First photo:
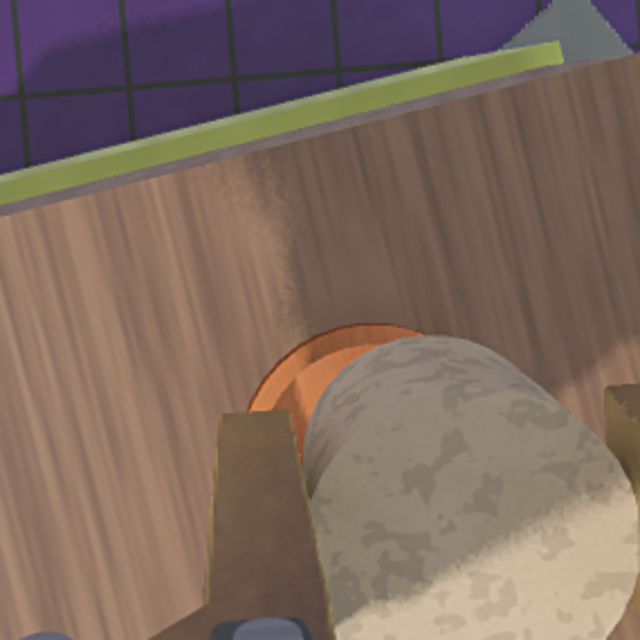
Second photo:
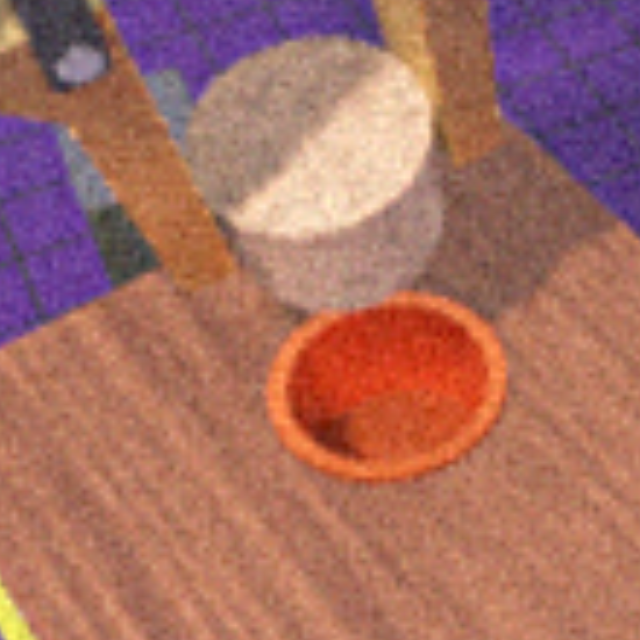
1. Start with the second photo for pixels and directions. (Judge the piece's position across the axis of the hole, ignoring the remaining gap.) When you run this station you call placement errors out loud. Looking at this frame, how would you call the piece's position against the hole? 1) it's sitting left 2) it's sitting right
1

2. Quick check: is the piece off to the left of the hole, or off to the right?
It's off to the left.

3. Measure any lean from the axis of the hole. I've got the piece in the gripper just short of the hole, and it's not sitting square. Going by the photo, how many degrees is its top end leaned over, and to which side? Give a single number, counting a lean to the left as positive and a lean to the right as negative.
5.5°

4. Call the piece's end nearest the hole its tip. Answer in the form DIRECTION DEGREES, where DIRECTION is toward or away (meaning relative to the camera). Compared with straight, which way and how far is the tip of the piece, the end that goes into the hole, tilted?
away 9.4

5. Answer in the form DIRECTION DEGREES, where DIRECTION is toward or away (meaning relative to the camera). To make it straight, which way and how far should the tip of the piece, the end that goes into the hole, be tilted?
toward 9.4

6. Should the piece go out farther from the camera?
No
